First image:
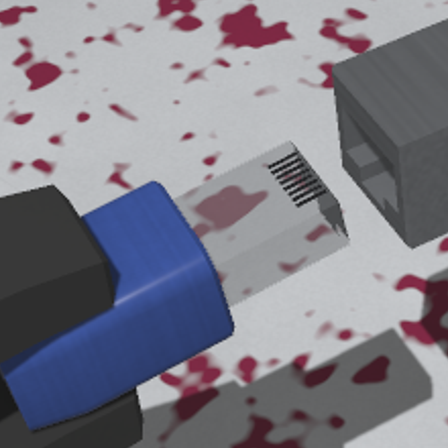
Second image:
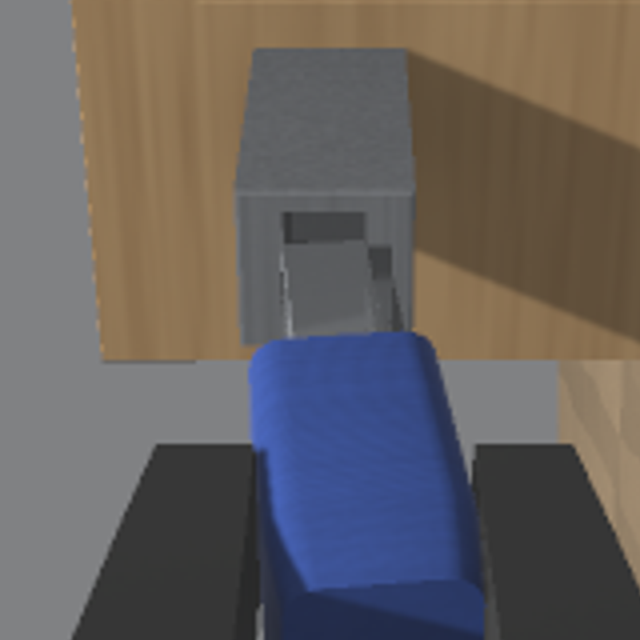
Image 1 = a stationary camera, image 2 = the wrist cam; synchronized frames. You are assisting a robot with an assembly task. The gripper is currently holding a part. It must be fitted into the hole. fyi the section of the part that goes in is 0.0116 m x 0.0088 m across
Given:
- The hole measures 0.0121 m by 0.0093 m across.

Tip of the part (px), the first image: (320, 191)
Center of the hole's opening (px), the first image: (369, 157)
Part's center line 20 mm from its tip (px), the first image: (154, 276)
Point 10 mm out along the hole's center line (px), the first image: (288, 192)
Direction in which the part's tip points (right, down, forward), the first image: [0.87, -0.42, 0.27]
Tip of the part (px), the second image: (323, 301)
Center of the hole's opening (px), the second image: (325, 272)
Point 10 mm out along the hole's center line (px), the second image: (323, 341)
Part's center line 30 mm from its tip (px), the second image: (366, 570)
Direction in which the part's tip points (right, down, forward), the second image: [-0.11, -0.43, 0.90]
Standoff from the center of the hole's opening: 7 mm
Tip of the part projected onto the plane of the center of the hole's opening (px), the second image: (325, 255)
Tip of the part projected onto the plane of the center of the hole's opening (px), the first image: (376, 167)

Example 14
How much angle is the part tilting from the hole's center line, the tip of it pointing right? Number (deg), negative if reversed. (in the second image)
-6

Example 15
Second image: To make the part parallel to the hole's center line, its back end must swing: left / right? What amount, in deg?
Left, 6°

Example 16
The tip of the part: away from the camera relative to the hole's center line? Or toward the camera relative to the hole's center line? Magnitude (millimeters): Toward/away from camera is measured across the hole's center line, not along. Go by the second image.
Toward, 2 mm

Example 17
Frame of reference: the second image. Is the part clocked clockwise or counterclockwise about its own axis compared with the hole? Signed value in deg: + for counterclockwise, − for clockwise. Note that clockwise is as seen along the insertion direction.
0

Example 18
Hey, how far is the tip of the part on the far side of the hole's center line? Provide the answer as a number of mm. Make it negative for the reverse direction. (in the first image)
-1

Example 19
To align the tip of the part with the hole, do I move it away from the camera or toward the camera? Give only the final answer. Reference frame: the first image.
Away
